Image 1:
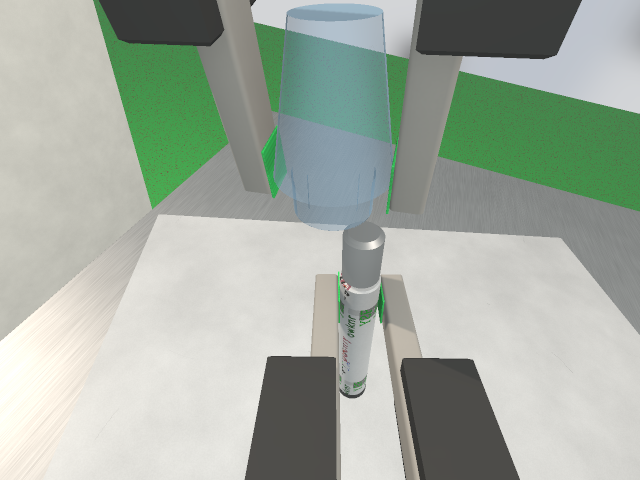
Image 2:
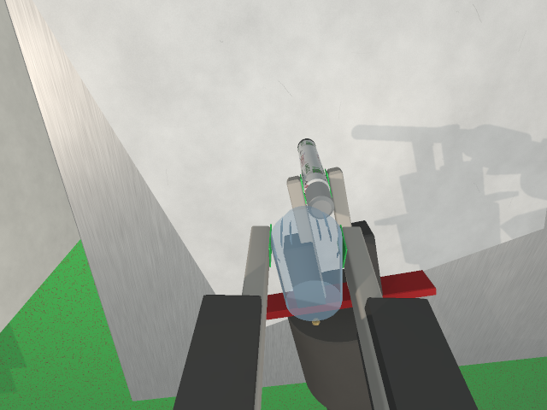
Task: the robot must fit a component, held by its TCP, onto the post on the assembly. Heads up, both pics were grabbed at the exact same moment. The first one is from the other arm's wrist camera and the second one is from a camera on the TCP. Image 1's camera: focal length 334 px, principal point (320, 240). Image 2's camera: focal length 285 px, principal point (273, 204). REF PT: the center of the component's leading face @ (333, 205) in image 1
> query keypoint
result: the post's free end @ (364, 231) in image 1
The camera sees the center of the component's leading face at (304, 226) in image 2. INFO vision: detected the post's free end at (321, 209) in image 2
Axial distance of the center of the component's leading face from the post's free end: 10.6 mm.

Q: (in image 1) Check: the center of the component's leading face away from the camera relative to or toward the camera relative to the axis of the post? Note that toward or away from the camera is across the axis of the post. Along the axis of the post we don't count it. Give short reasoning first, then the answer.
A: Image 1: leading end at (333, 205), post at (364, 231)
Image 2: leading end at (304, 226), post at (321, 209)
Let g be the gap along the axis, d the offset away from image 1's camera, and s the offset to the right in image 1
s ≈ -9.4 mm
In image 1 it looks 6.5 mm out along the axis: 0.75 g + 0.66 d + 0.04 s = 6.5
In image 2 it looks 5.9 mm out along the axis: 0.49 g - 0.87 d + 0.08 s = 5.9
Solving: g = 10.6 mm, d = -1.7 mm
=> Toward

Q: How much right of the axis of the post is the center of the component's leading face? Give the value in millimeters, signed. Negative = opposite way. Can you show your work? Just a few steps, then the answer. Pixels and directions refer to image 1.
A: Leading end at (333, 205), post at (364, 231)
Gap along the axis ≈ 10.6 mm
Pushed straight on, it lands at (333, 233)
Its miss has a component of 31.0 px left
Scale that way ≈ 3.3 px/mm
Offset = 31.0 / 3.3 = 9.4 mm
=> -9.4

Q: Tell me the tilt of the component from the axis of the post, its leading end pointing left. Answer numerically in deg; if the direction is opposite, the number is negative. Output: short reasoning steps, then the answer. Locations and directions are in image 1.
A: Leading end at (333, 205)
30 mm back along its center line: (333, 97)
If it were straight, that would be at (332, 97)
The difference has a component of 1.1 px right
At about 4.52 px/mm, that's 1.1 / 4.52 = 0.2 mm
Its tail end leans asin(0.2 / 30) = 0° that way
=> 0

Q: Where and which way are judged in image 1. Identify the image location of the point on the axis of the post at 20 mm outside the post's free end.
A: (368, 174)

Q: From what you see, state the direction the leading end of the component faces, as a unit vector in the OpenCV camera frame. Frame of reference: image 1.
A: [0.02, 0.73, 0.68]

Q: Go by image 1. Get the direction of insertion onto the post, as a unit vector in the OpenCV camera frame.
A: [0.03, 0.73, 0.68]

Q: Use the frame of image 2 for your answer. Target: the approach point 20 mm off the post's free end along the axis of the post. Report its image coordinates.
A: (326, 231)

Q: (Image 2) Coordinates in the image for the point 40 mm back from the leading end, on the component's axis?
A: (312, 288)

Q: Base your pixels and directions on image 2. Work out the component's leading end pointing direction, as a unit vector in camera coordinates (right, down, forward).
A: [0.03, -0.47, 0.88]

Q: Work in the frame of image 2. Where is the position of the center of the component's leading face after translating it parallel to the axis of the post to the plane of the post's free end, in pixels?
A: (302, 214)
